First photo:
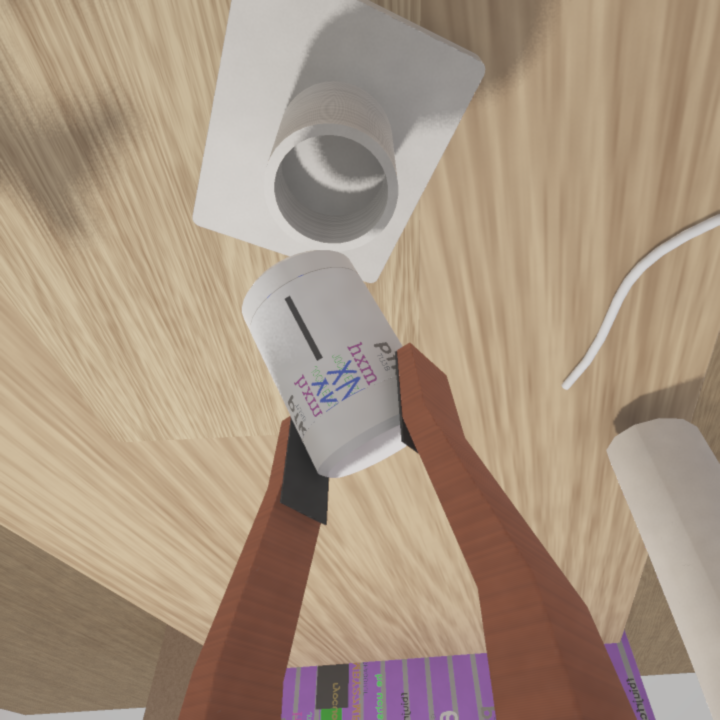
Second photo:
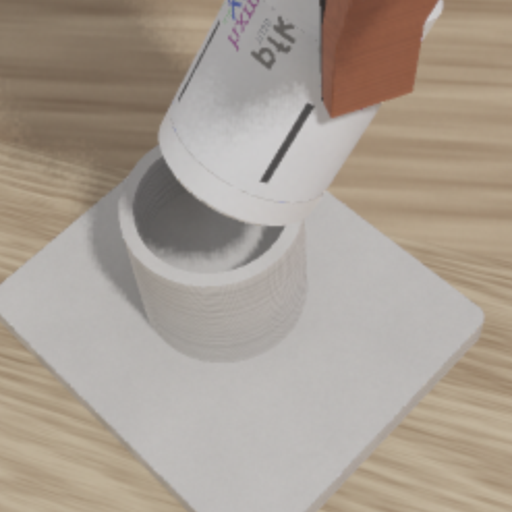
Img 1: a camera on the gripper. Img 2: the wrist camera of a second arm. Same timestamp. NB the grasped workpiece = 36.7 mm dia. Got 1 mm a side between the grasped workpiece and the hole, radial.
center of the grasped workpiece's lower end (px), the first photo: (296, 287)
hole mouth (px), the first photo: (331, 193)
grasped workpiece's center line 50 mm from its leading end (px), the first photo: (373, 428)
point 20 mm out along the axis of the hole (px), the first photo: (328, 223)
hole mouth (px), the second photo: (210, 203)
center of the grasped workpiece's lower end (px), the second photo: (235, 169)
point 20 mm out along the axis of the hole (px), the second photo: (203, 157)
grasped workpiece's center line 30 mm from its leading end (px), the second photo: (298, 60)
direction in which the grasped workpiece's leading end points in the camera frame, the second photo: [-0.41, 0.73, 0.54]
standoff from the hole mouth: 3.5 cm
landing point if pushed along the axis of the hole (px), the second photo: (245, 252)
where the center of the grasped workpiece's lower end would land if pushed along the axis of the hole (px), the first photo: (305, 228)

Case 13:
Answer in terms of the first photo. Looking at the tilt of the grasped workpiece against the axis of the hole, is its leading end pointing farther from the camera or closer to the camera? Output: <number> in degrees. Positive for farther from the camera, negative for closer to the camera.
-16

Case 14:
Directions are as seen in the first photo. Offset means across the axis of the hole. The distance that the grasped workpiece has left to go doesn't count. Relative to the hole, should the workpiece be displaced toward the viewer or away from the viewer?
Toward the viewer

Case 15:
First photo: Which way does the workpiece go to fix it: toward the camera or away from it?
Toward the camera, 15 mm.

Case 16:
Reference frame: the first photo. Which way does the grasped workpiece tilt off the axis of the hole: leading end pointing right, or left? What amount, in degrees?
left, 31 degrees

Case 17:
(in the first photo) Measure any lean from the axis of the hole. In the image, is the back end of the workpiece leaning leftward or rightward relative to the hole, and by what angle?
Rightward, 31°

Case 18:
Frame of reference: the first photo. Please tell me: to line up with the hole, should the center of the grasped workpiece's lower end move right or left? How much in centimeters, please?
right, 0.7 cm

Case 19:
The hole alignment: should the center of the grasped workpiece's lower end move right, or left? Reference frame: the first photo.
right

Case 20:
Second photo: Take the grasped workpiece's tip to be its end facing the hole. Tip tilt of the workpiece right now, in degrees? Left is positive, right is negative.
+31°

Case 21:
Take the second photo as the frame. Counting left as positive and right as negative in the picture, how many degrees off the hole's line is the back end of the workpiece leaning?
-31°
